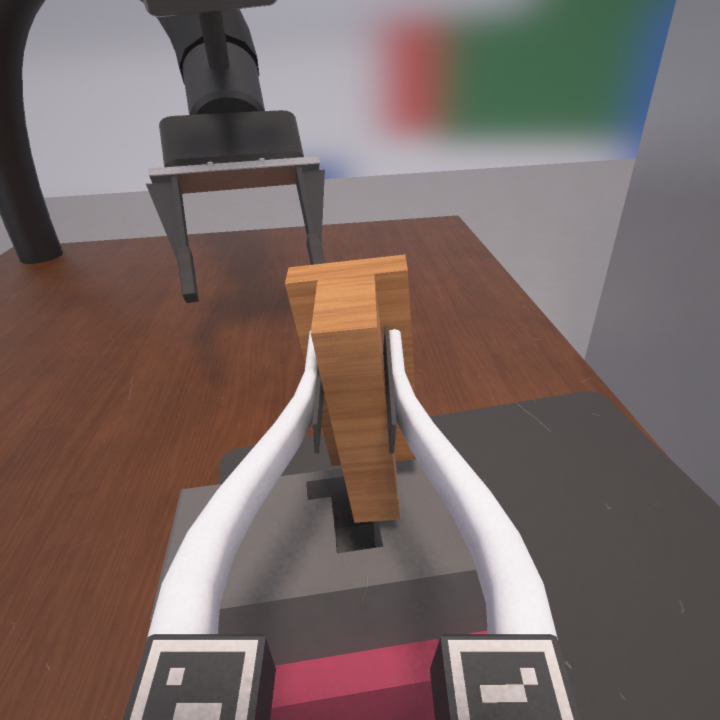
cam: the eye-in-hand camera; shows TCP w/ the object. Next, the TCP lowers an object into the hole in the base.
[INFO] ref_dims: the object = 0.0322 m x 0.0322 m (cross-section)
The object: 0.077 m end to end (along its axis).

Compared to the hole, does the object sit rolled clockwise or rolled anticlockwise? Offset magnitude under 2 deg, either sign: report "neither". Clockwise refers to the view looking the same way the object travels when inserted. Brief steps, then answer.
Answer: Across its tip, its midline runs from [330, 483] to [421, 476]
Matched to the hole, that would run from [330, 488] to [420, 471]
So it's rolled about 8° clockwise
So: Clockwise
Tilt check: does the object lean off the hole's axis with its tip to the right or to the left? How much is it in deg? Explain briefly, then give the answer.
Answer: Tip at [375, 479]
50 mm back along its center line: [358, 373]
If it were straight, that would be at [370, 360]
The difference has a component of 13.5 px to the left
At about 3.47 px/mm, that's 13.5 / 3.47 = 3.9 mm
Its top leans asin(3.9 / 50) = 4° that way, so its tip points to the right
So: 4 deg right
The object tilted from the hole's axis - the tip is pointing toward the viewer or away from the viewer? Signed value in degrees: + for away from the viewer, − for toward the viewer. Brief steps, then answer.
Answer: Tip at [375, 479]
50 mm back along its center line: [358, 373]
If it were straight, that would be at [370, 360]
The difference has a component of 10.6 px toward the viewer
At about 1.95 px/mm, that's 10.6 / 1.95 = 5.4 mm
Its top leans asin(5.4 / 50) = 6° that way, so its tip points away from the viewer
So: 6
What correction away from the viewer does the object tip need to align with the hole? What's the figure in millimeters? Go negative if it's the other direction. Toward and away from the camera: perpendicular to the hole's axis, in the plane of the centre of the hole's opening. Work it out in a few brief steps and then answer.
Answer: Tip at [375, 479], hole at [354, 509]
Gap along the axis ≈ 9.6 mm
Pushed straight in, it lands at [376, 498]
Its miss has a component of 10.3 px away from the viewer
Scale that way ≈ 2.25 px/mm
Offset = 10.3 / 2.25 = 4.6 mm
So: -4.6
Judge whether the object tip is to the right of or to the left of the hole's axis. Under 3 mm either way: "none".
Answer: Right
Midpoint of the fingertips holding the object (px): [355, 340]
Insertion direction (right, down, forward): [0.05, 0.84, 0.55]
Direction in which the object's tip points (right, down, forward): [0.12, 0.76, 0.63]
